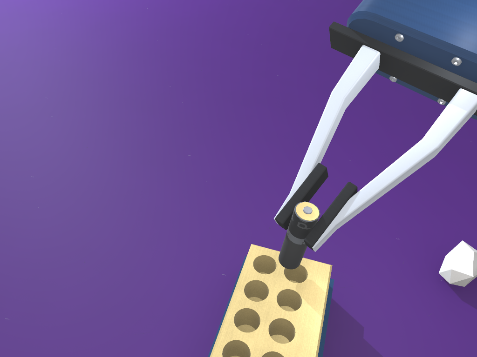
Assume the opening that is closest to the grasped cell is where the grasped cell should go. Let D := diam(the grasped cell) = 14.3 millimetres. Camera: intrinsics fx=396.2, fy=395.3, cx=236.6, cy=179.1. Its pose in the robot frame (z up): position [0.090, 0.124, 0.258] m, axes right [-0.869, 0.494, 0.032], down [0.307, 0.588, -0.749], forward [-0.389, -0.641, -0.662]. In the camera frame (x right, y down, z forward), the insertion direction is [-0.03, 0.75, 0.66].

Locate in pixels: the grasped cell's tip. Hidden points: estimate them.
(289, 259)
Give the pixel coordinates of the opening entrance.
(295, 272)
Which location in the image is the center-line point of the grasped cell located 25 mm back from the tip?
(297, 237)
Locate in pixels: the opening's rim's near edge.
(293, 282)
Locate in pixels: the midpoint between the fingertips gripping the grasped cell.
(294, 235)
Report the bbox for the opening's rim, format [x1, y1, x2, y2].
[283, 263, 307, 283]
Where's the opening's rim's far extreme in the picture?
(297, 263)
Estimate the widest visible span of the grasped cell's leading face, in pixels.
23
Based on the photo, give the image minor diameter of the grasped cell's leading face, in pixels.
18
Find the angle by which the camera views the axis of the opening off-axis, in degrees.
37
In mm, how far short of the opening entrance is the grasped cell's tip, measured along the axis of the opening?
10.2 mm
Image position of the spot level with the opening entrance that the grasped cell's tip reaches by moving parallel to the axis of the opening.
(287, 269)
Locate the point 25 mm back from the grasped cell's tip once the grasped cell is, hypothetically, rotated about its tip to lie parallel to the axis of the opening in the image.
(294, 234)
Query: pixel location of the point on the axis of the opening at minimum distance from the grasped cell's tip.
(297, 263)
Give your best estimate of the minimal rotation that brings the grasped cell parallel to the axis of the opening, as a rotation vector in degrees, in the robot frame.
[7, 1, 0]
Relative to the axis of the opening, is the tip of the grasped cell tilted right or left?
Left
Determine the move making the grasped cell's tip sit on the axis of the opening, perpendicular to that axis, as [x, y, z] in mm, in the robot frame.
[-3.1, 4.9, 0.0]
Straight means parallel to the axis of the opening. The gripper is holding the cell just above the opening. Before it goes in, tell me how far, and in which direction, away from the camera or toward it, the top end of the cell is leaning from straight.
4 degrees, toward the camera
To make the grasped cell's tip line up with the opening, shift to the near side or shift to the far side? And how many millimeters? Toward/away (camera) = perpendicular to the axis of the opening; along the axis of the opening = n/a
1.3 mm to the near side
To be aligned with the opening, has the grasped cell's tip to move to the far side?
No
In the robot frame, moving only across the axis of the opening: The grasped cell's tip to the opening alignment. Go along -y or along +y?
+y
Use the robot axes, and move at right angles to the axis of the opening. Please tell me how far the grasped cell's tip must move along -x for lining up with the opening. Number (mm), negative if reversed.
+3.1
